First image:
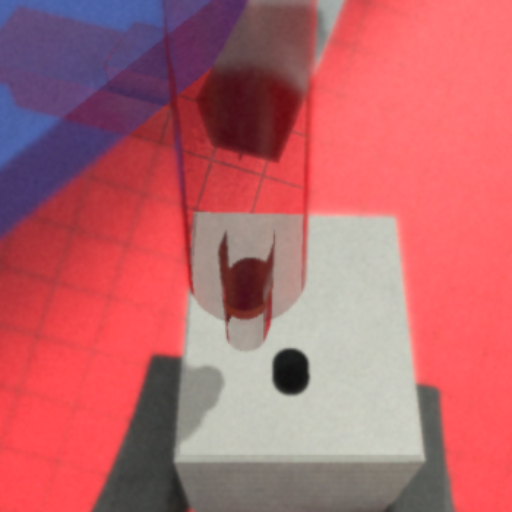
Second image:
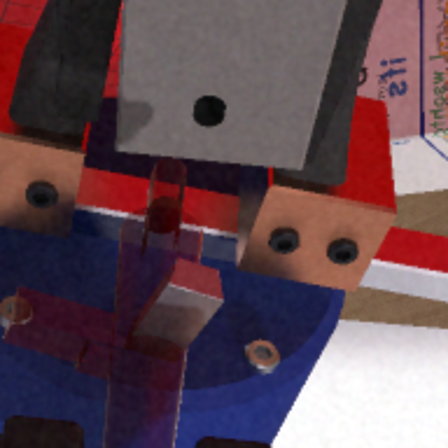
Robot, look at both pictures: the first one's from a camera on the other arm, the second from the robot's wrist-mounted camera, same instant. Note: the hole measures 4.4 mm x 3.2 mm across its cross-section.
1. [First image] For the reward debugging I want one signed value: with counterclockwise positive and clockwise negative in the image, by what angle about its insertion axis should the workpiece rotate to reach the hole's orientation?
18°
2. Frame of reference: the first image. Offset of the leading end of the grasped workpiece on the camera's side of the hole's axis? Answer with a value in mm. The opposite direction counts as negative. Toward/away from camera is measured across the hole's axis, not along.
0.3
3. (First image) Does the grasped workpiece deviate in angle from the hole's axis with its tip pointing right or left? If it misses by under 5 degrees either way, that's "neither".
neither
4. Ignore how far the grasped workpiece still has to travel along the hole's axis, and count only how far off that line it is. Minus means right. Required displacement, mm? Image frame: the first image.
-3.5 mm
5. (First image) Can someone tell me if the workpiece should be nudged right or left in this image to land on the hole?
It should be nudged right.
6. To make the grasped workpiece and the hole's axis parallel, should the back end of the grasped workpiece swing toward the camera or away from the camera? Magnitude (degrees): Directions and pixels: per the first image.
0 degrees
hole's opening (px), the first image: (290, 371)
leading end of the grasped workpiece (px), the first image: (249, 327)
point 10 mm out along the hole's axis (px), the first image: (297, 315)
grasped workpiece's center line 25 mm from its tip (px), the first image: (240, 42)
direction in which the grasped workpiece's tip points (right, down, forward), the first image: [-0.05, 0.52, 0.86]
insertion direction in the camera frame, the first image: [-0.05, 0.51, 0.86]
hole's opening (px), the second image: (209, 111)
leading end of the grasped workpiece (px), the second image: (168, 171)
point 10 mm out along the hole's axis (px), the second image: (203, 186)
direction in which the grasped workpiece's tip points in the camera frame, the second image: [0.09, -0.81, 0.58]
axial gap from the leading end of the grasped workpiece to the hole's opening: 8.4 mm
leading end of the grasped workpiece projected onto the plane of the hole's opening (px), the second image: (174, 109)
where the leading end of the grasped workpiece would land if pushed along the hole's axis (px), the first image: (249, 372)
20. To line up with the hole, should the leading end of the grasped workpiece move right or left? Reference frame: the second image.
right
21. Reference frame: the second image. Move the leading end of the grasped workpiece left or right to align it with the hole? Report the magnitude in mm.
right, 3.5 mm
